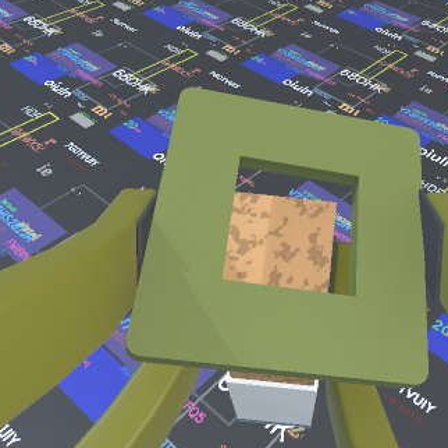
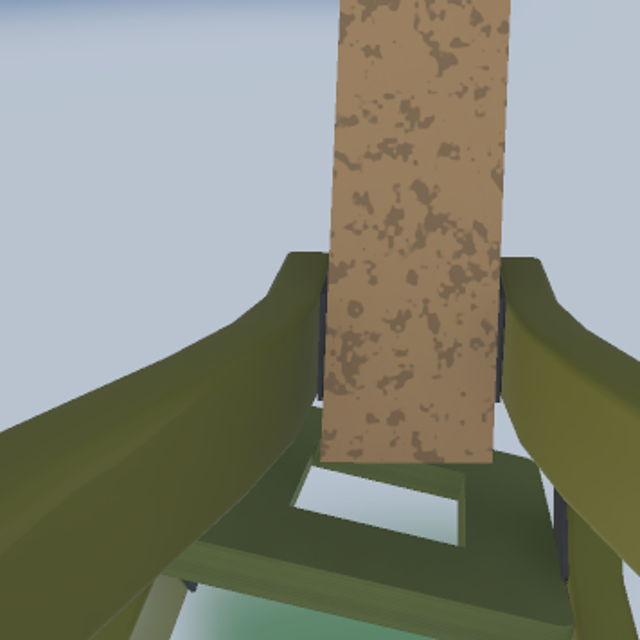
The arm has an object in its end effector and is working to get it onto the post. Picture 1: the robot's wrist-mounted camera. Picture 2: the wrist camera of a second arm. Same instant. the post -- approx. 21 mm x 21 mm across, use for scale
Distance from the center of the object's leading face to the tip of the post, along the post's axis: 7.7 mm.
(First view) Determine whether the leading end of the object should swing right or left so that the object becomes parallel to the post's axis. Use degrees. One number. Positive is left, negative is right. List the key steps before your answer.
Leading end at [290, 232]
10 mm back along its center line: [303, 209]
If it were straight, that would be at [291, 208]
The difference has a component of 12.7 px right
At about 6.11 px/mm, that's 12.7 / 6.11 = 2.1 mm
Its rear end leans asin(2.1 / 10) = 12° that way, so its leading end points left
So: -12

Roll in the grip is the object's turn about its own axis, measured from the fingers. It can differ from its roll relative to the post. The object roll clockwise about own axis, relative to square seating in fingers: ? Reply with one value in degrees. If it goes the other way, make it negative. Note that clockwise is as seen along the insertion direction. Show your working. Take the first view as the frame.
Across its leading end, its midline runs from [154, 212] to [415, 251]
Square in the fingers, that would run from [153, 220] to [415, 243]
So it's rolled about 3° clockwise
So: 3

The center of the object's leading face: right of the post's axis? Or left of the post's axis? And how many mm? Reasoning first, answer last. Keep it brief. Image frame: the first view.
Leading end at [290, 232], post at [275, 248]
Gap along the axis ≈ 7.7 mm
Pushed straight on, it lands at [290, 249]
Its miss has a component of 14.8 px right
Scale that way ≈ 5.42 px/mm
Offset = 14.8 / 5.42 = 2.7 mm
So: 2.7 mm right

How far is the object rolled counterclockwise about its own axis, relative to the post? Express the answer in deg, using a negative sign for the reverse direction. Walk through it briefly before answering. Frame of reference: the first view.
Across its leading end, its midline runs from [154, 212] to [415, 251]
Matched to the post, that would run from [156, 206] to [415, 256]
So it's rolled about 3° counterclockwise
So: 3

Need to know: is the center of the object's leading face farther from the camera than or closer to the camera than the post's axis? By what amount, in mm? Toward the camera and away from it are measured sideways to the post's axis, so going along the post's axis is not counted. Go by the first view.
0.3 mm closer

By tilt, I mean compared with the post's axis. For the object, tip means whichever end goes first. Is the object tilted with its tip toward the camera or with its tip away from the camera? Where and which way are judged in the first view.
It's tilted 2° with its tip away from the camera.
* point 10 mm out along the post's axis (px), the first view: [274, 226]
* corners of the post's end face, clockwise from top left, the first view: [229, 191], [336, 202], [326, 311], [207, 299]
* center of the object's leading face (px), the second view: [385, 487]
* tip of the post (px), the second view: [408, 430]
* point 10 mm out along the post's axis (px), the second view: [405, 505]
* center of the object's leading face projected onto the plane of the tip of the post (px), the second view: [388, 430]

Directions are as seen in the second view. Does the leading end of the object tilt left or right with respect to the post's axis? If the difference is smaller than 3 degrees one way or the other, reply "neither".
right

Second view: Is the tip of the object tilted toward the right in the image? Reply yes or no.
yes
